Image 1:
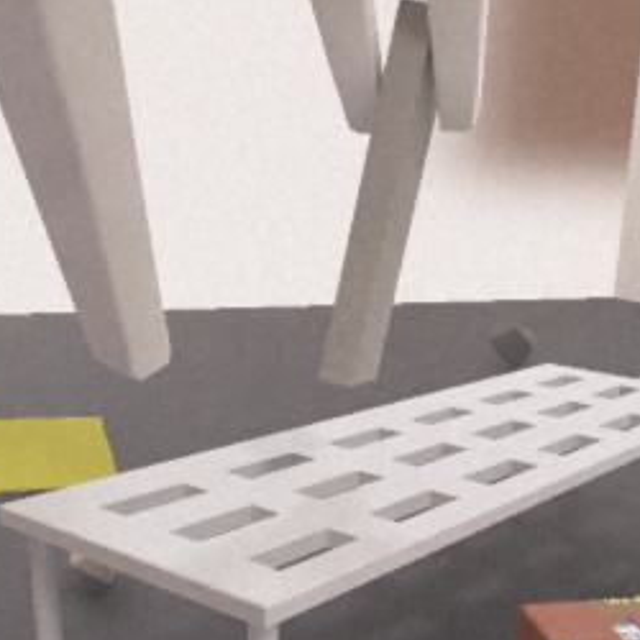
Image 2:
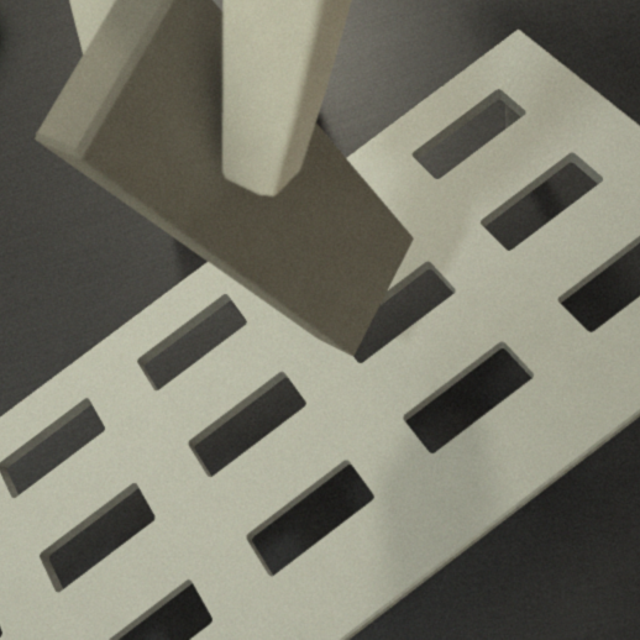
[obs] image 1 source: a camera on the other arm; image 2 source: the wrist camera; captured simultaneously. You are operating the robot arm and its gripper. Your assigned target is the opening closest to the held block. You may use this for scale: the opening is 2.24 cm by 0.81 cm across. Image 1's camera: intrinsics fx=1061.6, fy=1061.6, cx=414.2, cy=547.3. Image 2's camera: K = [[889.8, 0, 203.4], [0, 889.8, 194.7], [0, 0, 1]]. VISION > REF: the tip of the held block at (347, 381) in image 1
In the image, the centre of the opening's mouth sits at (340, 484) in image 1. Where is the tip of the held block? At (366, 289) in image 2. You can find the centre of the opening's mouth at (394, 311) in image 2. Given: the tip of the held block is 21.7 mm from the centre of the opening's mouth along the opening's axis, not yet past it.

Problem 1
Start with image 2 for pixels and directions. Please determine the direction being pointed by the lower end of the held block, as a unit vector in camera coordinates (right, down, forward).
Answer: [0.49, 0.40, 0.77]

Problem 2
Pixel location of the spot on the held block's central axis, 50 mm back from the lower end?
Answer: (220, 156)

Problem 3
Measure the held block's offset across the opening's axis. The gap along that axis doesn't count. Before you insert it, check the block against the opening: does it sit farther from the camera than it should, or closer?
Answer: Closer

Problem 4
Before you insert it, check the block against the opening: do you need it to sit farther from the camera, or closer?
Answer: Farther

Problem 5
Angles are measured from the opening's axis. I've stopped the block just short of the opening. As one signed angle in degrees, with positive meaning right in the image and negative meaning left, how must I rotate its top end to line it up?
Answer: 11°

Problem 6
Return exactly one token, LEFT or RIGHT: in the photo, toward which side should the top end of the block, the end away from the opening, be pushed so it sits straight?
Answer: RIGHT

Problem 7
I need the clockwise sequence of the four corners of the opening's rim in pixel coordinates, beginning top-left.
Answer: (333, 331), (428, 259), (457, 291), (359, 364)

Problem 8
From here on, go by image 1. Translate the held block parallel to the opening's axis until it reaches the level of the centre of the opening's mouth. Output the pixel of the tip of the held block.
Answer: (344, 478)

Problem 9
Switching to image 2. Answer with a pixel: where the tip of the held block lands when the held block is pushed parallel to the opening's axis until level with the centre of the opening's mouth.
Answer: (384, 332)

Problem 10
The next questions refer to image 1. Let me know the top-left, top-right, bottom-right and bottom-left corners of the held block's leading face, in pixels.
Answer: (319, 381), (345, 374), (373, 381), (349, 389)

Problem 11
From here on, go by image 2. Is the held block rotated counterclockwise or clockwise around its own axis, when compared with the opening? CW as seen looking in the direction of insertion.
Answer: Counterclockwise

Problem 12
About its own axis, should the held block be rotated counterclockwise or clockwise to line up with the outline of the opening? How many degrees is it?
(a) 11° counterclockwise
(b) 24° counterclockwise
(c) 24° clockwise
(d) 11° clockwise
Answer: c

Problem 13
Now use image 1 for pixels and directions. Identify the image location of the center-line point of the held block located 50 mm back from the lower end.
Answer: (401, 138)

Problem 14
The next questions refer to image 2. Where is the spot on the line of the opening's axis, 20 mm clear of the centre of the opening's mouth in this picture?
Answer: (379, 270)

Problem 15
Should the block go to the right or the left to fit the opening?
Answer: It should go to the right.

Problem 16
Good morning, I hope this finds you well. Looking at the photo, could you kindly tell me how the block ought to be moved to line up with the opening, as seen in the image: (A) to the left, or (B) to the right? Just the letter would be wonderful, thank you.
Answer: B

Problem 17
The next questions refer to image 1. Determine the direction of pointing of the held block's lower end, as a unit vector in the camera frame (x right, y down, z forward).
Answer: [-0.23, 0.94, 0.27]

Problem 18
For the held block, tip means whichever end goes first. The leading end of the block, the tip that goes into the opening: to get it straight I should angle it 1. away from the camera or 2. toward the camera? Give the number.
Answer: 1

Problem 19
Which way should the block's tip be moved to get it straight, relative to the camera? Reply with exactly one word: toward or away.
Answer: away
